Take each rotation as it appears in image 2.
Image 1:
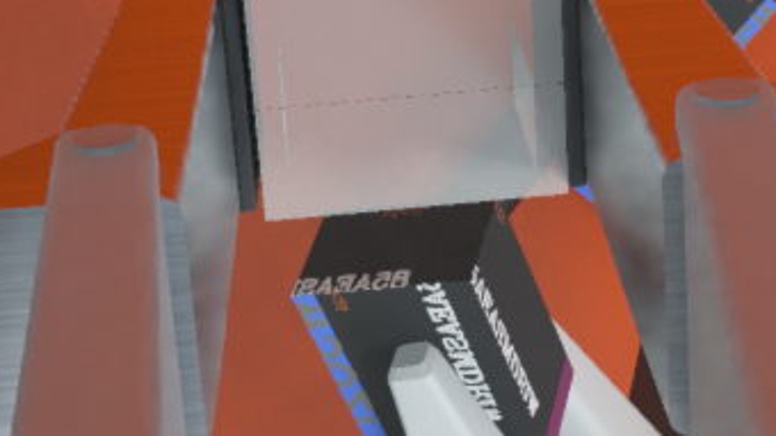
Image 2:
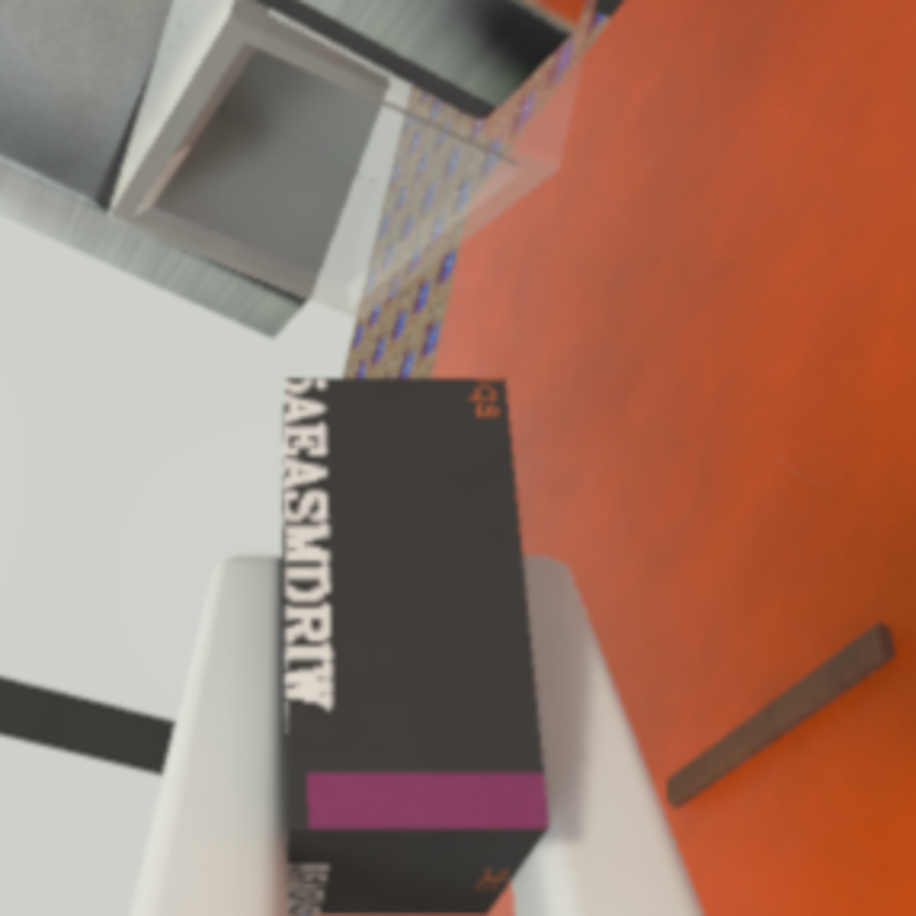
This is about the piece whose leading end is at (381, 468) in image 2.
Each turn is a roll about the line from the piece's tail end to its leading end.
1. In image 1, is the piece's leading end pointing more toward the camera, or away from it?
Toward
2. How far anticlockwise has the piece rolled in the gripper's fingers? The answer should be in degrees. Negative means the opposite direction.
0
